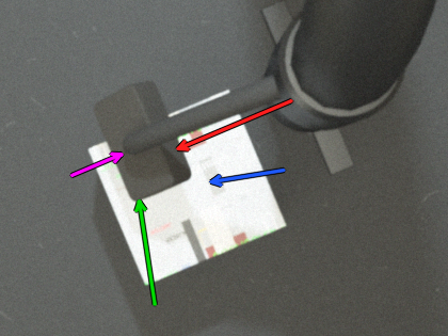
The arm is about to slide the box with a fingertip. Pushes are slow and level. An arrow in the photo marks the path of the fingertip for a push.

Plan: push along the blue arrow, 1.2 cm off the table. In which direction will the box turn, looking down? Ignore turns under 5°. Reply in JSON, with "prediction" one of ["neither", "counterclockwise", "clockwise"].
{"prediction": "neither"}
